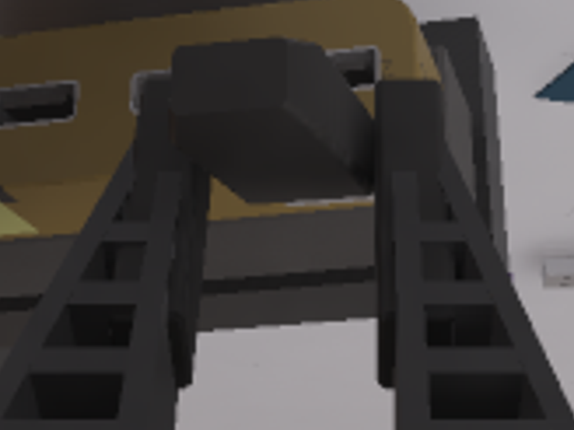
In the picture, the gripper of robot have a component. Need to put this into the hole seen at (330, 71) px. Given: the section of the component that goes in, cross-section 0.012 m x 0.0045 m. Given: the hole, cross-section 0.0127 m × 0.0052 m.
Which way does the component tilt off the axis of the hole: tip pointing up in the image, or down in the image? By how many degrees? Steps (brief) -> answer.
Tip at [334, 185]
30 mm back along its center line: [268, 116]
If it were straight, that would be at [268, 91]
The difference has a component of 25.0 px down in the image
At about 8.91 px/mm, that's 25.0 / 8.91 = 2.8 mm
Its tail end leans asin(2.8 / 30) = 5° that way, so its tip points up in the image
=> Up, 5°
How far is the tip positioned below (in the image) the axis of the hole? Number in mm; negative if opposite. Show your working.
Tip at [334, 185], hole at [330, 71]
Gap along the axis ≈ 8.4 mm
Pushed straight in, it lands at [349, 207]
Its miss has a component of 137.1 px down in the image
Scale that way ≈ 7.17 px/mm
Offset = 137.1 / 7.17 = 19.1 mm
=> 19.1
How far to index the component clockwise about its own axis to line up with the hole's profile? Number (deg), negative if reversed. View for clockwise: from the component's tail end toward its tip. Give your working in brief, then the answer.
Across its tip, its midline runs from [286, 189] to [382, 182]
Matched to the hole, that would run from [286, 190] to [382, 180]
So it's rolled about 1° clockwise
=> -1
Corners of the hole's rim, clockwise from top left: [284, 59], [376, 48], [377, 84], [284, 94]
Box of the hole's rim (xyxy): [284, 48, 377, 94]
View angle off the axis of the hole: 27°
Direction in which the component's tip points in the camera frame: [0.22, 0.39, 0.89]
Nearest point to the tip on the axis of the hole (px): [315, 45]
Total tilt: 5°
